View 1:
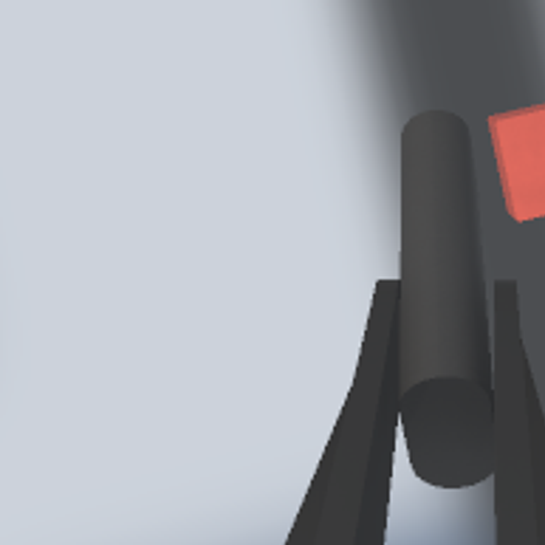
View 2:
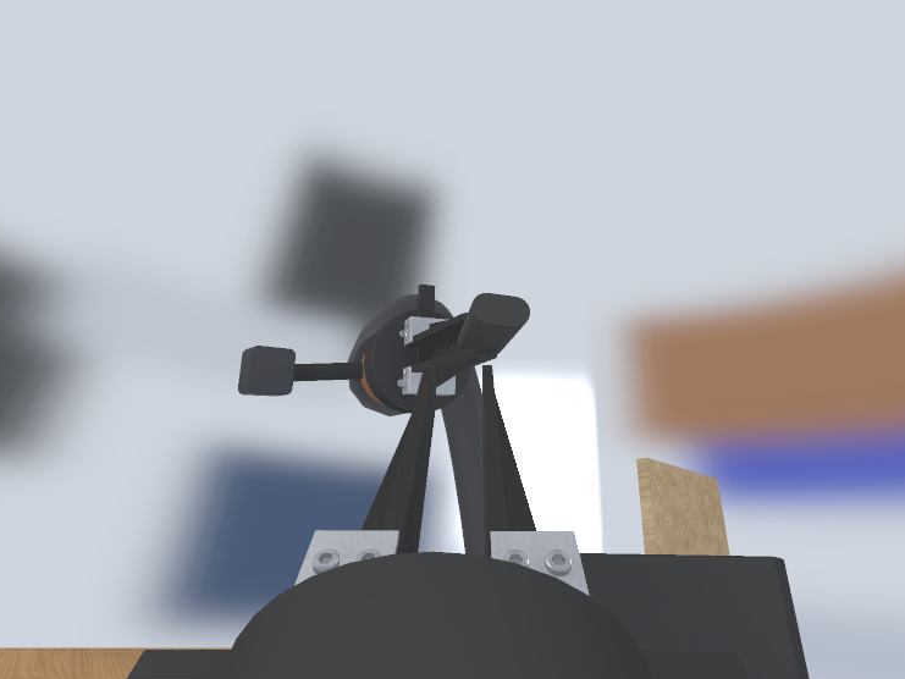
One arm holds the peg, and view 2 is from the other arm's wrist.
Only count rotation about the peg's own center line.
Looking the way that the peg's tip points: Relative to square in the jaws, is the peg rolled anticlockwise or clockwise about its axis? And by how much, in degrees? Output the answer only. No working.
anticlockwise, 6 degrees

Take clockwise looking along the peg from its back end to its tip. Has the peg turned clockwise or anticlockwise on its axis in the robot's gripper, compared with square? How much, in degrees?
anticlockwise, 6 degrees

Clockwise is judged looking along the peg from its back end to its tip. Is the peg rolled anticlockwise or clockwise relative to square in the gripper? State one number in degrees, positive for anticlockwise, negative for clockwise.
6

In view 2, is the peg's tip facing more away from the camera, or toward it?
toward
